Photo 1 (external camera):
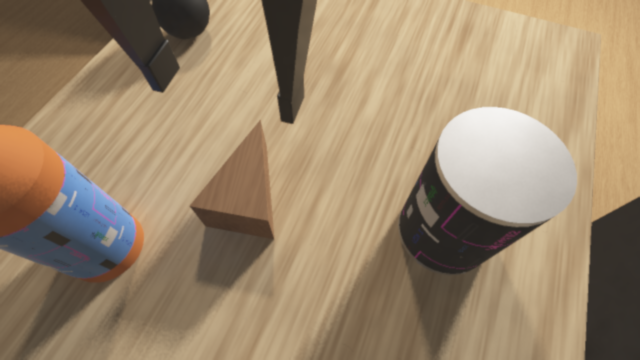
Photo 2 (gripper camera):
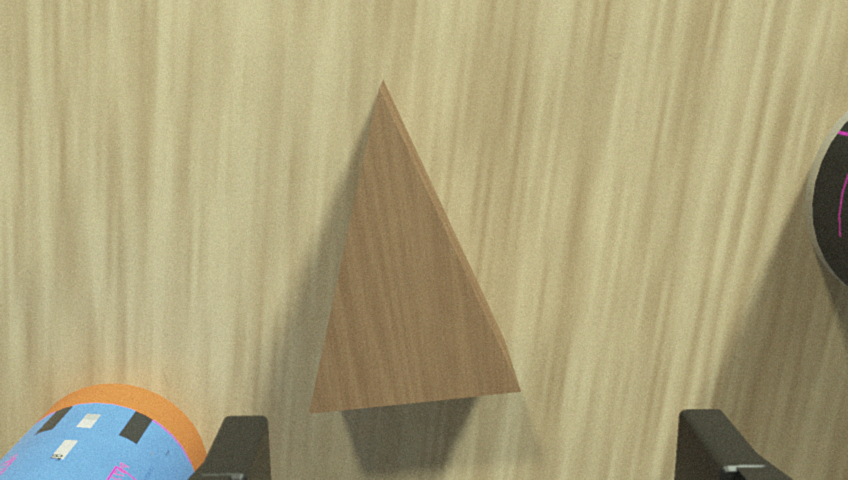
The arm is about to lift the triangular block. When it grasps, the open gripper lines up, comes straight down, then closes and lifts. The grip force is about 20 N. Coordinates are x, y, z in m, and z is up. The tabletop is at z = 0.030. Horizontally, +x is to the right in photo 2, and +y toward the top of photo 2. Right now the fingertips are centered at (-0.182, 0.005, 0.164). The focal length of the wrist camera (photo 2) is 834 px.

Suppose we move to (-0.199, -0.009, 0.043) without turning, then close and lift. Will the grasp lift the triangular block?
No.
